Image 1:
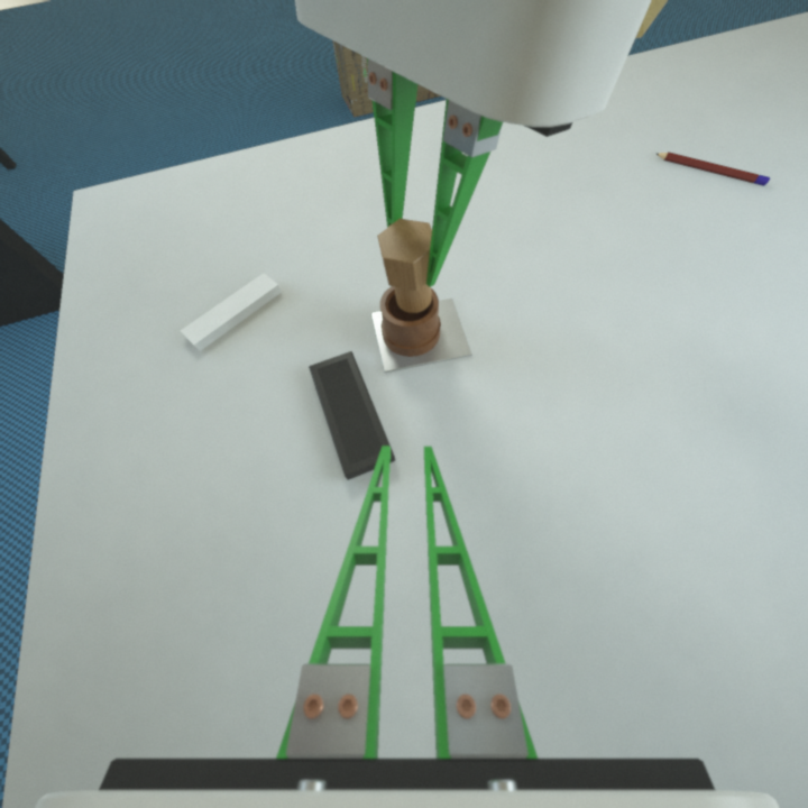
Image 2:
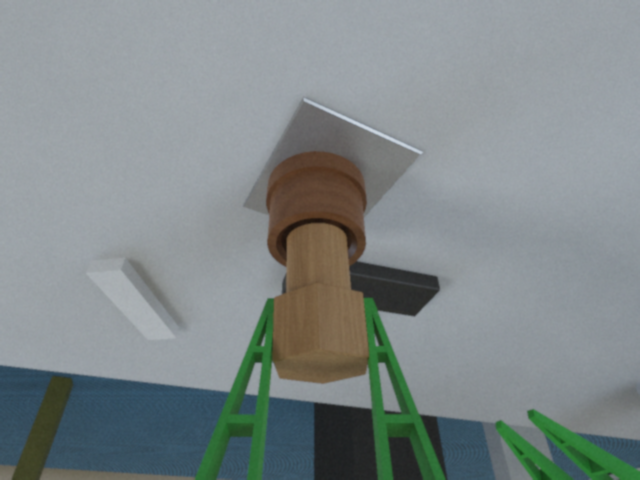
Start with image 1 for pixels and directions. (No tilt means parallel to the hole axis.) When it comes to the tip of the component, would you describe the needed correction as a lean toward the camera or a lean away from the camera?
Toward

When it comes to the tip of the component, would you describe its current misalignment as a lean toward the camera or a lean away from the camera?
Away

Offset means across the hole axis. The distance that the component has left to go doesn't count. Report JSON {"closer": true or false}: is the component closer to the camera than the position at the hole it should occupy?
{"closer": false}

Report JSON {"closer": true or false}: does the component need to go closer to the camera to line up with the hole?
{"closer": true}

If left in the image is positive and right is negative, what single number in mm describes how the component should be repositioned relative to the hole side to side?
+3.4 mm

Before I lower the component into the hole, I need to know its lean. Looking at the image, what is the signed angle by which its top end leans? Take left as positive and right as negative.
3°

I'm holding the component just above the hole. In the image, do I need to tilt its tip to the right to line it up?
No
